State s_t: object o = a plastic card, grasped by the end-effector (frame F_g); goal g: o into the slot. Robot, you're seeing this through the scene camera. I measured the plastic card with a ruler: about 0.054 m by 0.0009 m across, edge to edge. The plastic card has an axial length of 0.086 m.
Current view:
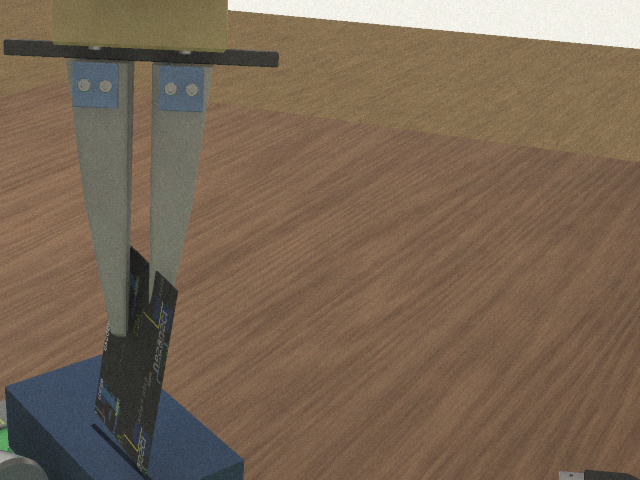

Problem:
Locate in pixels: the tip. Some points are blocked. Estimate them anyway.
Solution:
(119, 442)
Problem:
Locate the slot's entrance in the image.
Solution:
(123, 454)
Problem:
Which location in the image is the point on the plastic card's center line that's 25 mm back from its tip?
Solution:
(127, 392)
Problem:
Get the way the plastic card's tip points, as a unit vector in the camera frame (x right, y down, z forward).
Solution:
[-0.20, 0.92, 0.35]
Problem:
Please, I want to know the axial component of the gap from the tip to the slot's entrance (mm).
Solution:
14.0
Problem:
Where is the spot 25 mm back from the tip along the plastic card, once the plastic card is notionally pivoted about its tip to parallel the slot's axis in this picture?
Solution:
(118, 394)
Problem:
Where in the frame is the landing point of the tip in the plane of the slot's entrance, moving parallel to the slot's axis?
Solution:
(119, 467)
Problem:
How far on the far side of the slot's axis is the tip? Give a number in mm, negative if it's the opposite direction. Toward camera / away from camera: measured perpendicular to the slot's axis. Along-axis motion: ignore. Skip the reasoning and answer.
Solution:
-9.3
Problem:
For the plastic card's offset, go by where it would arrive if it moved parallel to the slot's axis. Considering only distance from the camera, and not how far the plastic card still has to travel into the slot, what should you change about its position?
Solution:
Move it farther from the camera
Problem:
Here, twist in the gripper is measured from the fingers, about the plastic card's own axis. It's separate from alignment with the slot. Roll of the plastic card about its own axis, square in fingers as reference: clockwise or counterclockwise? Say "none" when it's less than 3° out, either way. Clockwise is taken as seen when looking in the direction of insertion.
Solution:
Counterclockwise
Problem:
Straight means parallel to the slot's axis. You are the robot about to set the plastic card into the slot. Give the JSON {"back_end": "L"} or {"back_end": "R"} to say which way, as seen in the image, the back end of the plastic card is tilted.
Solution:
{"back_end": "R"}
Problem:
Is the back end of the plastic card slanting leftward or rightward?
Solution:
It slants rightward.
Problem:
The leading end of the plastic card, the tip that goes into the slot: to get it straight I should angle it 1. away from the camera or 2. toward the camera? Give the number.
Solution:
1
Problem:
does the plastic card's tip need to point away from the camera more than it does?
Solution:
yes
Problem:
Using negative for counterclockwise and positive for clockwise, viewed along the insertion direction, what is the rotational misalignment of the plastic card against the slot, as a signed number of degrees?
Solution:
+7.0°
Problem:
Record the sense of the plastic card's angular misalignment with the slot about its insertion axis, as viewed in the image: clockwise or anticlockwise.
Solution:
clockwise
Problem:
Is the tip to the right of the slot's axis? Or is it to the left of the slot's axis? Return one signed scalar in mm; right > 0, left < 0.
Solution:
-1.8
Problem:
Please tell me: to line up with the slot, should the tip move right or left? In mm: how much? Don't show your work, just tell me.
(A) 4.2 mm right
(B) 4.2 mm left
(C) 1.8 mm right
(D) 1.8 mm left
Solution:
C
